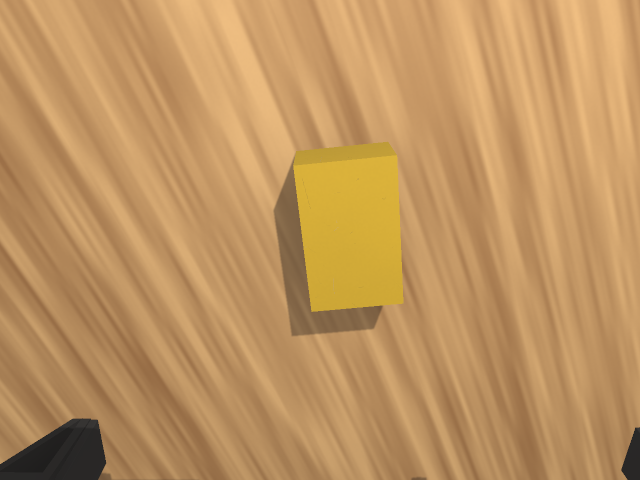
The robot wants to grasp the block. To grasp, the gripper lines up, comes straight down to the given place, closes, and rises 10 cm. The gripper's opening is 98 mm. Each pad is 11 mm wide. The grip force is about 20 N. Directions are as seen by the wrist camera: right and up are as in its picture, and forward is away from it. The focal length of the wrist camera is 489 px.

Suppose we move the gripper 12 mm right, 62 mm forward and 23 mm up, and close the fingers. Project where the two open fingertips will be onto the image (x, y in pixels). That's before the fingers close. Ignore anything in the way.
[227, 285] and [539, 290]

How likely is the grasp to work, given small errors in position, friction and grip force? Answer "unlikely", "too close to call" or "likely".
too close to call

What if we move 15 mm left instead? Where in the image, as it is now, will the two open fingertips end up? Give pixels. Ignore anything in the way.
[20, 441] and [545, 448]

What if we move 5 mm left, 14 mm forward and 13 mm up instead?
[105, 351] and [561, 358]

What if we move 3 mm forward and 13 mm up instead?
[110, 368] and [617, 375]

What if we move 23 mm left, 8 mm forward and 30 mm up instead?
[7, 277] and [488, 285]
